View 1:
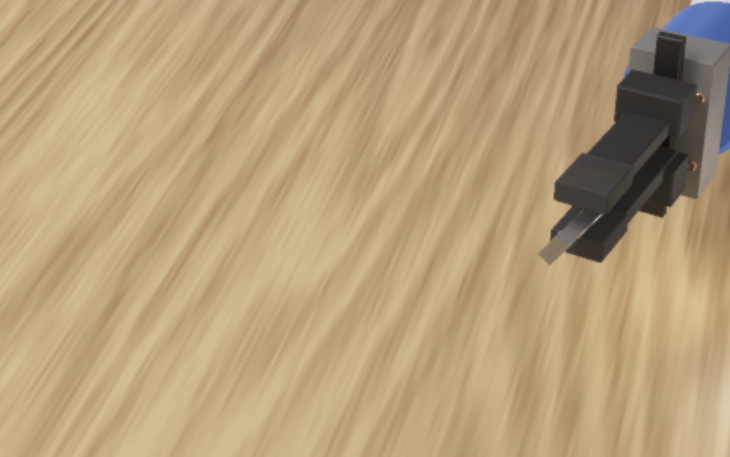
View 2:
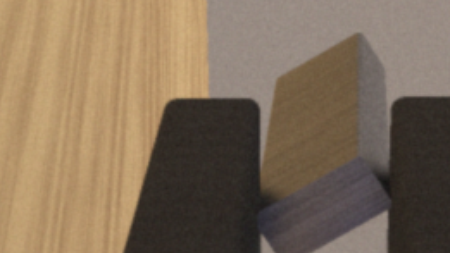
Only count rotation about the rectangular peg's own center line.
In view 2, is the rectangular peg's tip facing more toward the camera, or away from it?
Away
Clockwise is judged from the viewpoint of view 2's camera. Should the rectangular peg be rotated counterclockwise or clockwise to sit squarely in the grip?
Clockwise
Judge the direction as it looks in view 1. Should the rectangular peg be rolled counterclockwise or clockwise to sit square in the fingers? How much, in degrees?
32° counterclockwise
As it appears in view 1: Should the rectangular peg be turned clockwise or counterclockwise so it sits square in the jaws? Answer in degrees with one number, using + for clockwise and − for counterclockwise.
-32
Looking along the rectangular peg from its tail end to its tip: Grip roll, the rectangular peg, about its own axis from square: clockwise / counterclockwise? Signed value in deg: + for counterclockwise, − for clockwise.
32
